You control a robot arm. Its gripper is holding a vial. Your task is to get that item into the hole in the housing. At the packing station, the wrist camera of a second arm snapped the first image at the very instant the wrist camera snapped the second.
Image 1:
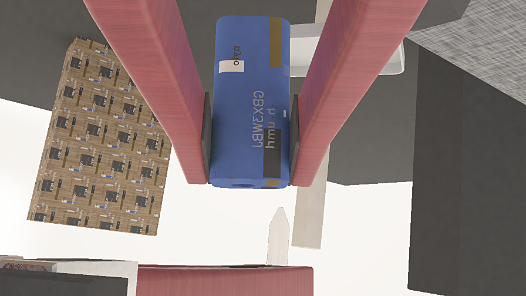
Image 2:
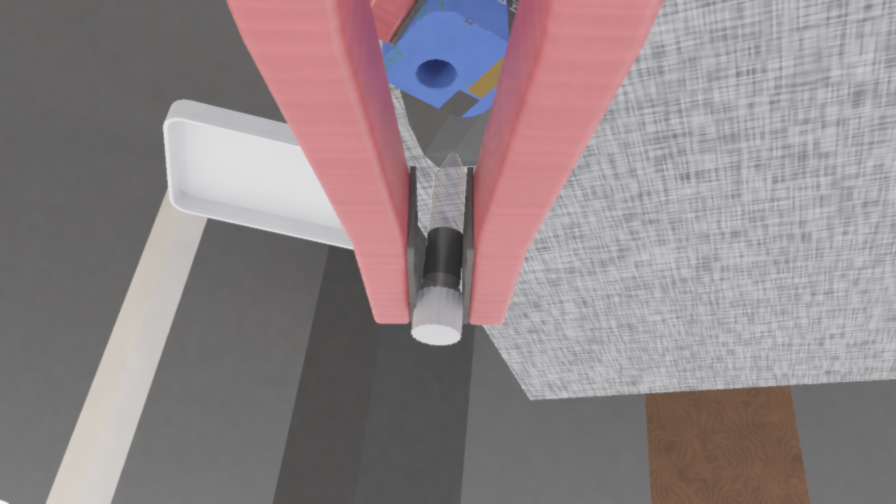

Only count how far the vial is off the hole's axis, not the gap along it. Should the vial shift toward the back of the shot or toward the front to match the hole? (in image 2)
Toward the front

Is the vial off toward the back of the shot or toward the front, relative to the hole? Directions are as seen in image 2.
Toward the back

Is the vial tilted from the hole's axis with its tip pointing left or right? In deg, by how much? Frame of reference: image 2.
4 degrees right

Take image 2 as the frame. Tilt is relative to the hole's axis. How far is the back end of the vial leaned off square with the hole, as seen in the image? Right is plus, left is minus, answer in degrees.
-4°

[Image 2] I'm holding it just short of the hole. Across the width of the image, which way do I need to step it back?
To the left.

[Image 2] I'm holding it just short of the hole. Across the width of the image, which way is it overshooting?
To the right.

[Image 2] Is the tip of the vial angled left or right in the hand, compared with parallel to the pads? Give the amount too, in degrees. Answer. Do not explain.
4 degrees right
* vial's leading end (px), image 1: [280, 207]
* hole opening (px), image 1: [243, 185]
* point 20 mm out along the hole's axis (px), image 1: [241, 241]
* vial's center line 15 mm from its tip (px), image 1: [278, 246]
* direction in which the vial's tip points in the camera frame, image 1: [0.08, -0.98, 0.18]
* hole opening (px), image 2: [436, 74]
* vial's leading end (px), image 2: [453, 155]
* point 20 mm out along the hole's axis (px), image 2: [434, 148]
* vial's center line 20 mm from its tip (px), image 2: [446, 227]
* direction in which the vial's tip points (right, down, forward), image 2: [0.08, -0.86, 0.51]
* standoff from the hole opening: 6 mm
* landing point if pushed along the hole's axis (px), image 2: [453, 133]
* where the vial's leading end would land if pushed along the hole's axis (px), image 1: [281, 191]

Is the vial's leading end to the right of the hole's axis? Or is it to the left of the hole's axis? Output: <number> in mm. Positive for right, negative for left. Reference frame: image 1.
14

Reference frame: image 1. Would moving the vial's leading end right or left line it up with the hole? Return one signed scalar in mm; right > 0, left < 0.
-14
